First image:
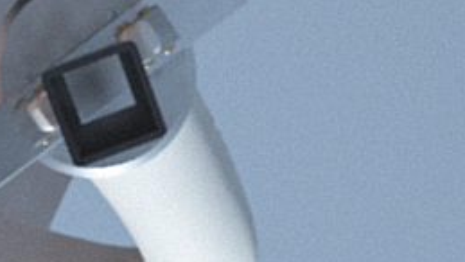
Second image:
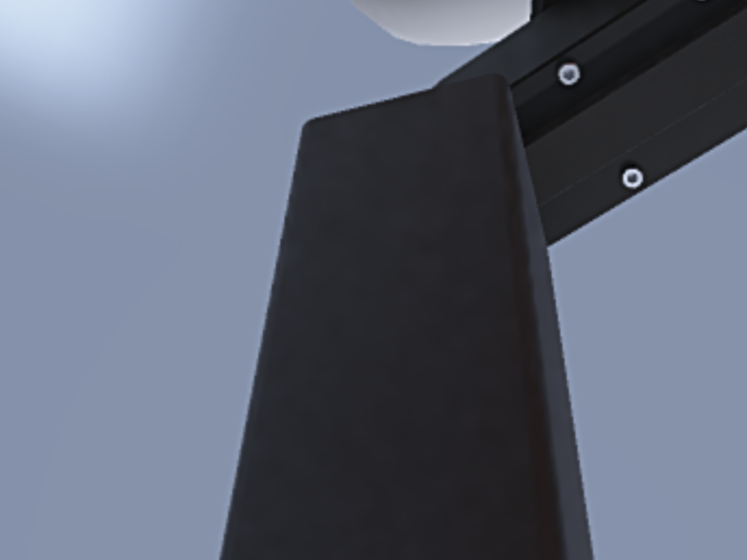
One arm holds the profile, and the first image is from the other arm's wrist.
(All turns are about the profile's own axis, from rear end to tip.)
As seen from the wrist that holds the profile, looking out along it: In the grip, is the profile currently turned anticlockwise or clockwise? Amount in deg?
anticlockwise, 16 deg
